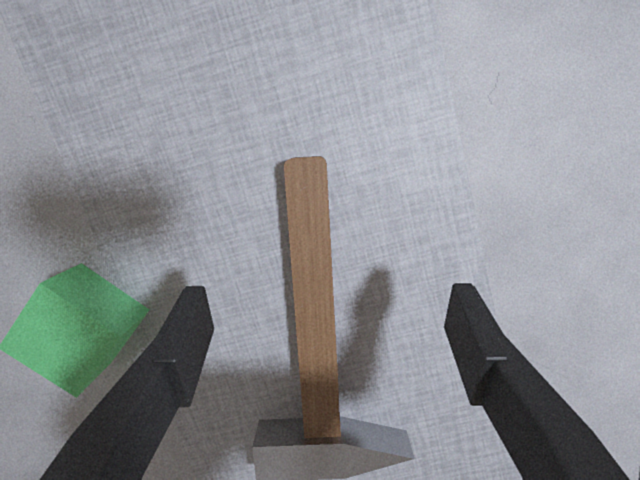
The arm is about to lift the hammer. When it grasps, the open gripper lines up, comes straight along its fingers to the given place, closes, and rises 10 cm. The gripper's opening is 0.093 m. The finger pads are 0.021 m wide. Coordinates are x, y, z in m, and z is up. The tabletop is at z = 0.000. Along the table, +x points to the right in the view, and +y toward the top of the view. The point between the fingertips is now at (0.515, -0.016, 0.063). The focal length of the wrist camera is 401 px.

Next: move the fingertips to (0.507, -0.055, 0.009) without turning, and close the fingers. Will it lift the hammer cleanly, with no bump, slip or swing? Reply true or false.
true

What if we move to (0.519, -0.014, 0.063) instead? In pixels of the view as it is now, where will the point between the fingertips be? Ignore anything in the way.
(339, 301)

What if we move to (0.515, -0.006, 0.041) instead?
(328, 266)
